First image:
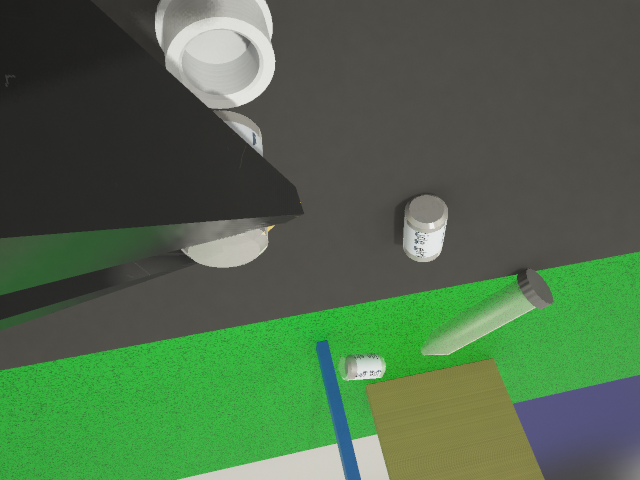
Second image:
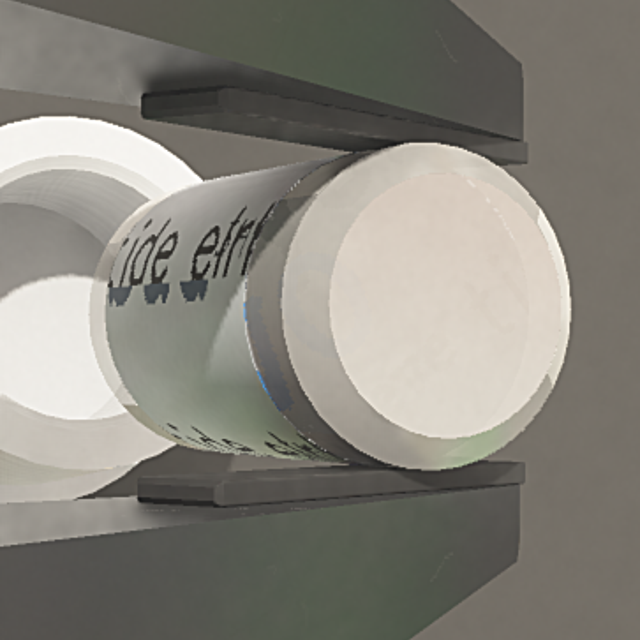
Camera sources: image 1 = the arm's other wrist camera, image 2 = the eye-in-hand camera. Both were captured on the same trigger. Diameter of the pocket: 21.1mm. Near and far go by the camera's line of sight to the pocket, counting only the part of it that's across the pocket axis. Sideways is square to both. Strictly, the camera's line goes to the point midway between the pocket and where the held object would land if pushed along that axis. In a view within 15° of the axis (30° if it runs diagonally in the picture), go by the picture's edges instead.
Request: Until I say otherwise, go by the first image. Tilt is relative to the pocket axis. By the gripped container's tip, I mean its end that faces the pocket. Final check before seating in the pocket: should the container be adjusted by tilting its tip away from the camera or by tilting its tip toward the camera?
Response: It should be adjusted by tilting its tip 4° away from the camera.
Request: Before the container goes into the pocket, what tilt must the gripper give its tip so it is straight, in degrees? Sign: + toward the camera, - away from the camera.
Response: -4°
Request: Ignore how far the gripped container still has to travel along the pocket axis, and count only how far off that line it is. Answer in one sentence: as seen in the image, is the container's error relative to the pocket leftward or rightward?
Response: Its error is leftward.
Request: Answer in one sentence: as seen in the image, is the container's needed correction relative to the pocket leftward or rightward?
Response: Its needed correction is rightward.
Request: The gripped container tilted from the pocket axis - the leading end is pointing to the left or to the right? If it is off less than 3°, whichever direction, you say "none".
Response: right
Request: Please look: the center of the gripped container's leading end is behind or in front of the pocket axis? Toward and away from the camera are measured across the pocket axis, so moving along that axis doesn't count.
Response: behind
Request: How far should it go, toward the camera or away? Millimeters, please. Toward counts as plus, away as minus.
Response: +4.8 mm
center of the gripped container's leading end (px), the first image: x=222, y=132
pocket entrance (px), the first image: x=221, y=66
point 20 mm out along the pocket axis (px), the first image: x=230, y=117
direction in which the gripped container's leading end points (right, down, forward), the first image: [-0.10, -0.87, 0.48]
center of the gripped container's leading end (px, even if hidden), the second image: x=212, y=316
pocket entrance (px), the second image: x=83, y=291
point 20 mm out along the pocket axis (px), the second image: x=181, y=249
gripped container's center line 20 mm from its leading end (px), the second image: x=334, y=311
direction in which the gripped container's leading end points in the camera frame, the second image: [-0.63, 0.00, 0.77]
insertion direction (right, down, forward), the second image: [-0.64, 0.13, 0.76]
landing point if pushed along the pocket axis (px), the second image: x=112, y=352
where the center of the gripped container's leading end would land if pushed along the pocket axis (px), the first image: x=214, y=82
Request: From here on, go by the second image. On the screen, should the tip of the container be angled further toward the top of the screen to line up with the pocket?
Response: No
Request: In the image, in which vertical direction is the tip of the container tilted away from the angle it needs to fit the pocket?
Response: Up
